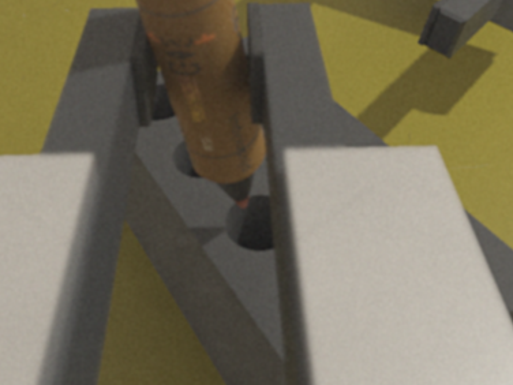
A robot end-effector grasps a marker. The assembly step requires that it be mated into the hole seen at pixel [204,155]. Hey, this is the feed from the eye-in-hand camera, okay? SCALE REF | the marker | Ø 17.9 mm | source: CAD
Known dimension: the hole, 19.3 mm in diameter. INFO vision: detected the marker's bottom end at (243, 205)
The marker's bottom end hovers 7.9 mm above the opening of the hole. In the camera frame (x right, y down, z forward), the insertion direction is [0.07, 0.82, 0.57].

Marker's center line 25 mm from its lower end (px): (227, 148)
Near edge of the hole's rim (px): (205, 178)
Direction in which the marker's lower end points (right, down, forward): [0.18, 0.70, 0.69]
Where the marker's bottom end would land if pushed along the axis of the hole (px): (244, 225)
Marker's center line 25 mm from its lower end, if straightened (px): (238, 134)
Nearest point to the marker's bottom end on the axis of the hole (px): (202, 135)
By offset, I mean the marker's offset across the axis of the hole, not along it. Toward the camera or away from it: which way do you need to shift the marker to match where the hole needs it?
Away
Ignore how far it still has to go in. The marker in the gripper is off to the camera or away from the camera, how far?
To the camera, 28 mm.
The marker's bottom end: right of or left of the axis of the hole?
Right
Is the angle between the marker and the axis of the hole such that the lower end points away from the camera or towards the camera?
Away
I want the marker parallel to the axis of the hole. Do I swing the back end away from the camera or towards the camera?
Away
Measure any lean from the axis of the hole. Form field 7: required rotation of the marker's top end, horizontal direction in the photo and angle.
Right, 7°
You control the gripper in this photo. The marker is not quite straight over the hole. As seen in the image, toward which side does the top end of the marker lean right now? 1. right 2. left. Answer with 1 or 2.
2
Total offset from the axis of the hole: 30 mm
